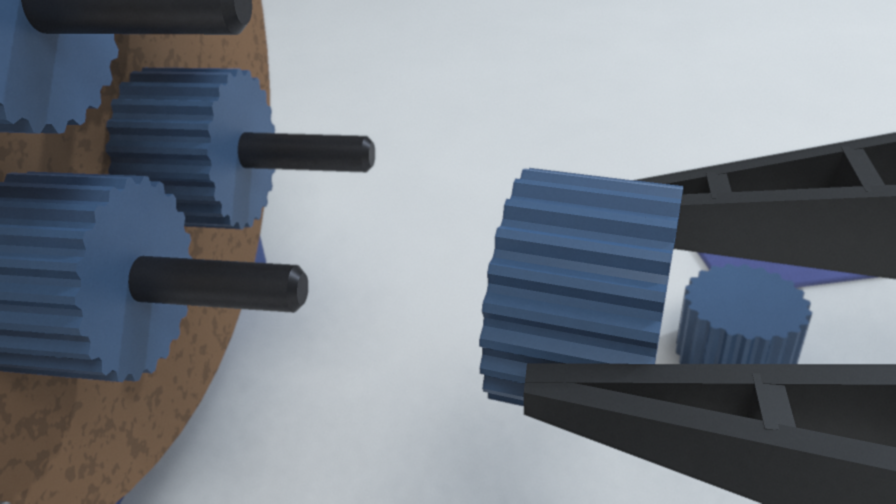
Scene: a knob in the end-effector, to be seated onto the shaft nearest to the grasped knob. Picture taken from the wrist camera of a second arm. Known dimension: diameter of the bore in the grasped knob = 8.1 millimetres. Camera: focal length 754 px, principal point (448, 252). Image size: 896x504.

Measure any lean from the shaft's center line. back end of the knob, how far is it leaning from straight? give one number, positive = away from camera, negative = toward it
-6.9°
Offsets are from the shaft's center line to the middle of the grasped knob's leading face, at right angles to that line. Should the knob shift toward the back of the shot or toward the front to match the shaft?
Toward the back
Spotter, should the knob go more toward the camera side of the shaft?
No
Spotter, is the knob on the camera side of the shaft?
Yes
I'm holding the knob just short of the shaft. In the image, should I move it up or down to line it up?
down
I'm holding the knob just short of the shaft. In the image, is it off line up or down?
up
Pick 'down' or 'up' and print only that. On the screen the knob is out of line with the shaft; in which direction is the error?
up
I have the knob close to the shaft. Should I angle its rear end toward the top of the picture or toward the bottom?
Top
